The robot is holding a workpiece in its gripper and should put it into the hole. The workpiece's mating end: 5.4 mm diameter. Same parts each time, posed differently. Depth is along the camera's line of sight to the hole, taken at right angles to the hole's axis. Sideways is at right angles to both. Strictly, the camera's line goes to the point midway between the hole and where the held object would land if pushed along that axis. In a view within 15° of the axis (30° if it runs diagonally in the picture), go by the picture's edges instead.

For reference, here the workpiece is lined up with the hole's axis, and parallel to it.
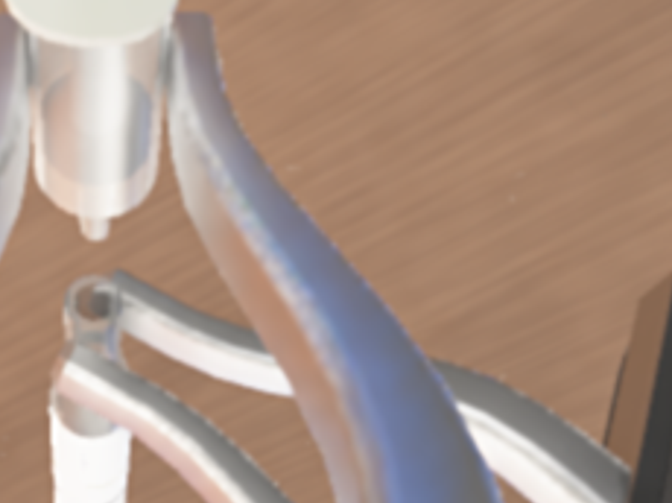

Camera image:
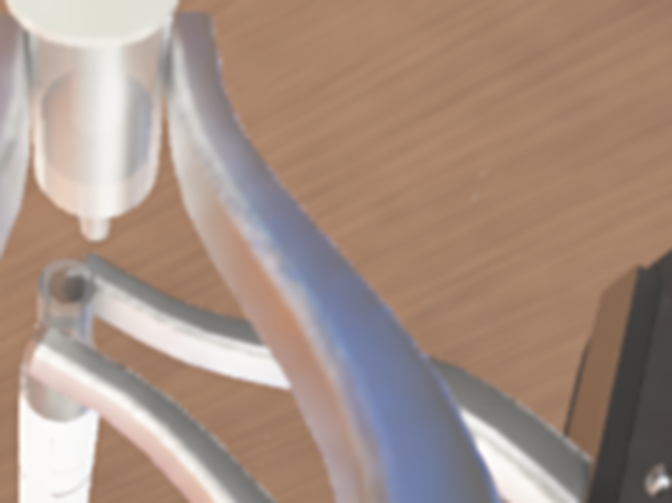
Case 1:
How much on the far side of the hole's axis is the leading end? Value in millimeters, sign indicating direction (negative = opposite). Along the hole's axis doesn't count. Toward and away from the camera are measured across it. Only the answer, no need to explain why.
-2.4
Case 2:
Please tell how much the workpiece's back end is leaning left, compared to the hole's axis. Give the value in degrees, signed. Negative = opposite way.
2
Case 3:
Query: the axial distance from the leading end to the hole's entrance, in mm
26.4 mm

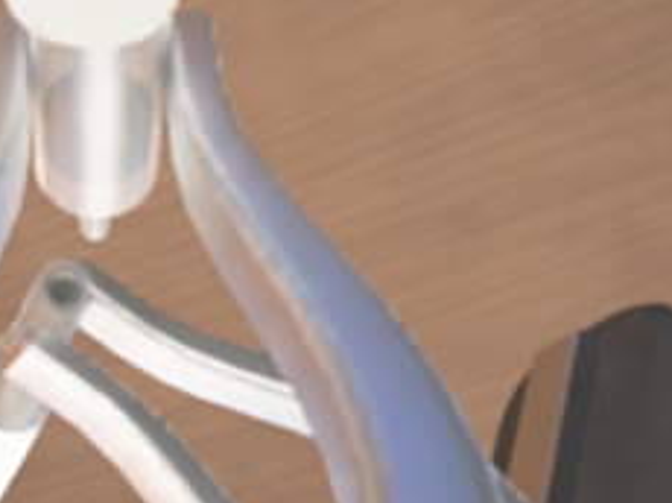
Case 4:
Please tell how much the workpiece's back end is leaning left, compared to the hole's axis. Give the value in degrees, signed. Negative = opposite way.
12
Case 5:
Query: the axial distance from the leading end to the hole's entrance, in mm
19.7 mm

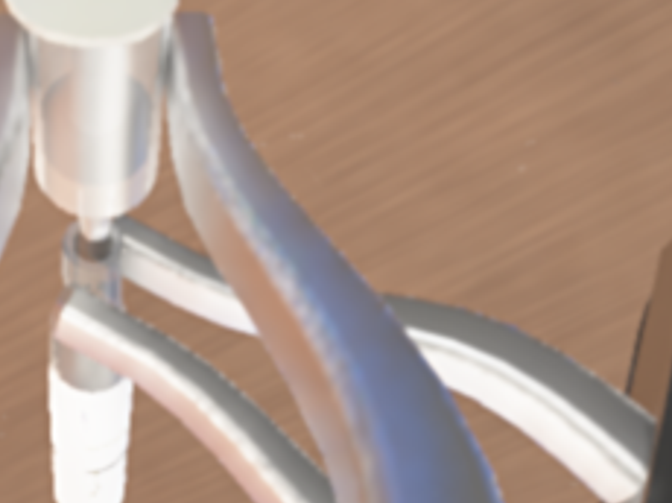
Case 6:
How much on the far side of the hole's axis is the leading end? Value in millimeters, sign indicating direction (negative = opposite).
-3.1
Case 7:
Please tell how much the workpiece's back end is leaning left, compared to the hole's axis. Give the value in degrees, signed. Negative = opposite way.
0
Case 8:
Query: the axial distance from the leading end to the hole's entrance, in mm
11.4 mm

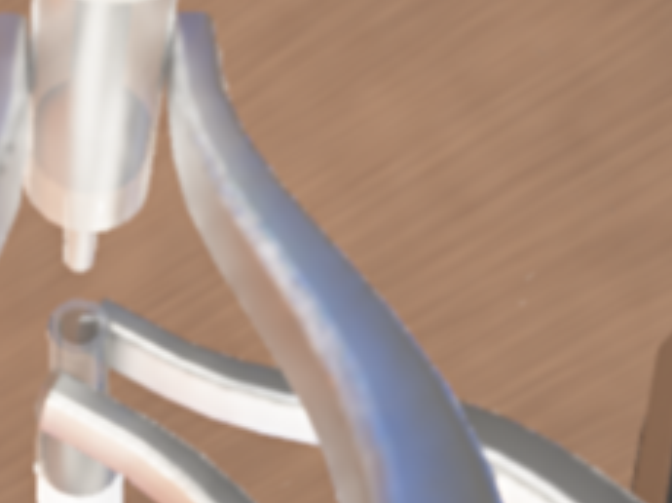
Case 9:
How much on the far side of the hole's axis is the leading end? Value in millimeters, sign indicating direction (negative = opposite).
-0.2
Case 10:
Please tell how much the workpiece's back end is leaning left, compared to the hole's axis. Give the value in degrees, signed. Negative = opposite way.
-3
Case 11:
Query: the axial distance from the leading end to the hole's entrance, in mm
19.4 mm
